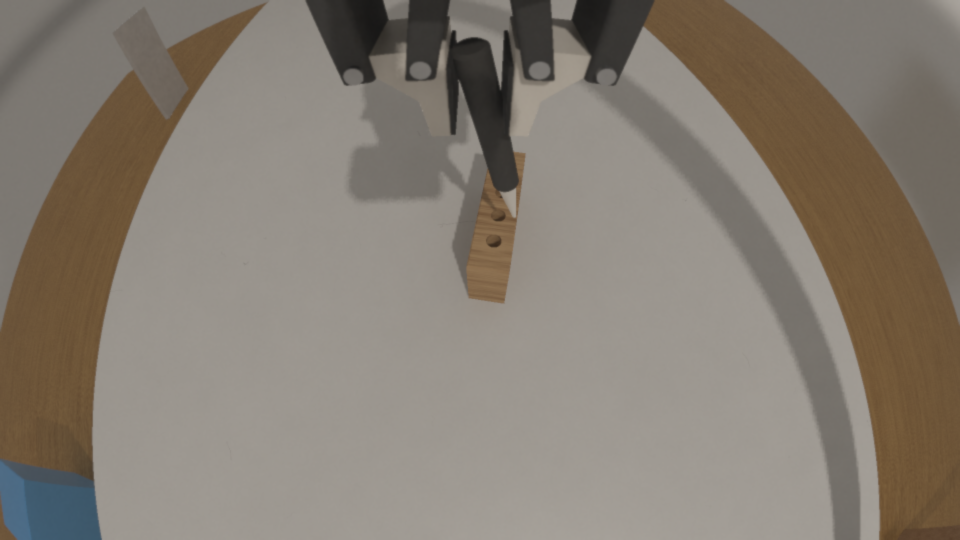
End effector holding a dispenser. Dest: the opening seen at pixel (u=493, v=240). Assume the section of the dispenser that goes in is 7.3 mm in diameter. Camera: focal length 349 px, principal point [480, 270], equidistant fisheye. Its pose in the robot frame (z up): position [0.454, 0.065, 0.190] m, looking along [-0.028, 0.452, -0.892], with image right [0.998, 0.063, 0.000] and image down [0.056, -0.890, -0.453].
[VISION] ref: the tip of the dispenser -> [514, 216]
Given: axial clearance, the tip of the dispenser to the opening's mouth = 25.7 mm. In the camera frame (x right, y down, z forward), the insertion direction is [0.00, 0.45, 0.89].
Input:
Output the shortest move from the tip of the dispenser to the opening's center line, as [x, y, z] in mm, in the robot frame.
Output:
[-8.2, 2.7, 0.0]
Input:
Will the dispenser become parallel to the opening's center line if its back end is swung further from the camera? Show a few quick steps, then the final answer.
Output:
Lower end at [514, 216]
50 mm back along its center line: [495, 142]
If it were straight, that would be at [526, 127]
The difference has a component of 14.8 px nearer to the camera
At about 2.0 px/mm, that's 14.8 / 2.0 = 7.4 mm
Its back end leans asin(7.4 / 50) = 9° that way, so its lower end points further from the camera
So: yes
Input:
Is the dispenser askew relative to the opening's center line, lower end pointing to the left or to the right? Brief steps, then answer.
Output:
Lower end at [514, 216]
50 mm back along its center line: [495, 142]
If it were straight, that would be at [526, 127]
The difference has a component of 28.8 px to the left
At about 3.15 px/mm, that's 28.8 / 3.15 = 9.1 mm
Its back end leans asin(9.1 / 50) = 10° that way, so its lower end points to the right
So: right
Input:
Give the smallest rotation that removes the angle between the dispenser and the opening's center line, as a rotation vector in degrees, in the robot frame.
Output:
[-8, 11, 0]
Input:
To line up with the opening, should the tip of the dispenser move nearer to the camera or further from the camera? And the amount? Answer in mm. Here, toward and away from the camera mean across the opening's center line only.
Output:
further, 2.2 mm
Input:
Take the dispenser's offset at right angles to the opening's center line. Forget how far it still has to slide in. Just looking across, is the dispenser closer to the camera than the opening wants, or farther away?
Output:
closer
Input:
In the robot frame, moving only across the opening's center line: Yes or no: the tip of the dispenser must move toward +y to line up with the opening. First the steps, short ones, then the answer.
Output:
Move to the right ≈ -8.3 mm, along [1.00, -0.06, 0.00]
Move further from the camera ≈ 2.2 mm, along [0.06, 1.00, 0.00]
y: -8.3 × -0.06 + 2.2 × 1.0 = 2.7 mm
So: yes
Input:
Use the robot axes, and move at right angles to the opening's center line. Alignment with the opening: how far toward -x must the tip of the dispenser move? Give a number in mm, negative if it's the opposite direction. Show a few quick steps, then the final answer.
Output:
Move to the right ≈ -8.3 mm, along [1.00, -0.06, 0.00]
Move further from the camera ≈ 2.2 mm, along [0.06, 1.00, 0.00]
x: -8.3 × 1.0 + 2.2 × 0.06 = -8.2 mm
So: +8.2
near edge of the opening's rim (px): [493, 247]
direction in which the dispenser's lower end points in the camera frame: [0.20, 0.33, 0.92]
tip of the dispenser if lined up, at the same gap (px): [495, 210]
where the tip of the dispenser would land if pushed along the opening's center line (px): [509, 246]
